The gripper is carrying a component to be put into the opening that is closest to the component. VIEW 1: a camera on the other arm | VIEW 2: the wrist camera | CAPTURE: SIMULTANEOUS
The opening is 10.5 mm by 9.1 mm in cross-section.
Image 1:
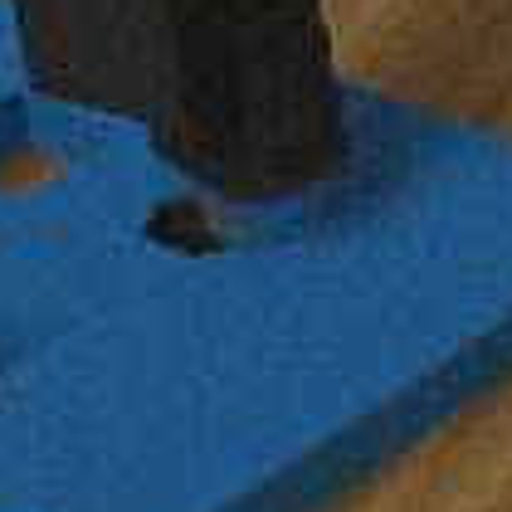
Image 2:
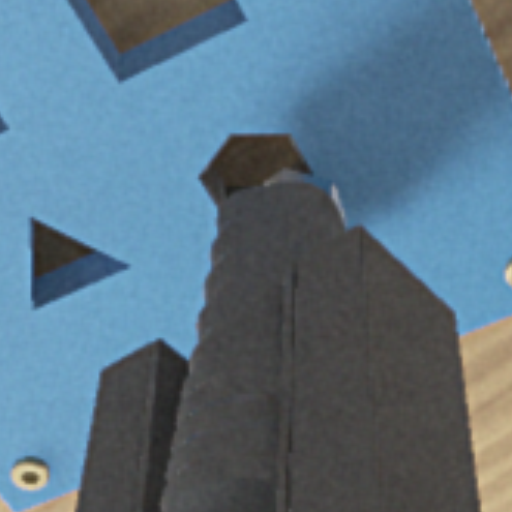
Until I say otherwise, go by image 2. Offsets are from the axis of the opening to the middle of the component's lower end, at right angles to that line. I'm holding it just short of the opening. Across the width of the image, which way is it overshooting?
To the right.
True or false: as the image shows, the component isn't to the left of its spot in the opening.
True
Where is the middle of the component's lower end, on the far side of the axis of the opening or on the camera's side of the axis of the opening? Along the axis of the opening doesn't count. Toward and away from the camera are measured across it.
Far side
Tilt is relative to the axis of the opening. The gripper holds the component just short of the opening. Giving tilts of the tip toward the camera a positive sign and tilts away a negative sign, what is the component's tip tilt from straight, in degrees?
+3°
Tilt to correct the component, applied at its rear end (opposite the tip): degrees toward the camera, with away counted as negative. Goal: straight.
3°
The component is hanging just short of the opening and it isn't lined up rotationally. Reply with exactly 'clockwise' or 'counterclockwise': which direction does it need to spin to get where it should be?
counterclockwise
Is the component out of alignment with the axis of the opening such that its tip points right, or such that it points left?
Right
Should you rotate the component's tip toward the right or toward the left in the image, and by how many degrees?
Toward the left, 9°
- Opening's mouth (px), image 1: (209, 220)
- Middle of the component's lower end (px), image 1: (267, 215)
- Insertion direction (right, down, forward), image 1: [-0.01, 0.90, 0.43]
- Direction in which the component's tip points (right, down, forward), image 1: [0.09, 0.83, 0.55]
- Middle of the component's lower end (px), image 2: (297, 207)
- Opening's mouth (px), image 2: (257, 178)
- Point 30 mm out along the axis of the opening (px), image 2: (277, 378)
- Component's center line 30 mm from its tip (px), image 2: (267, 427)
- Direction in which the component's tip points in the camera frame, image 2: [0.15, -0.70, 0.70]
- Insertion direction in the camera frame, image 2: [0.00, -0.65, 0.76]
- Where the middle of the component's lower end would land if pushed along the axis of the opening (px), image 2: (296, 202)
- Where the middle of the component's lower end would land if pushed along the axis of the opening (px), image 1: (267, 225)
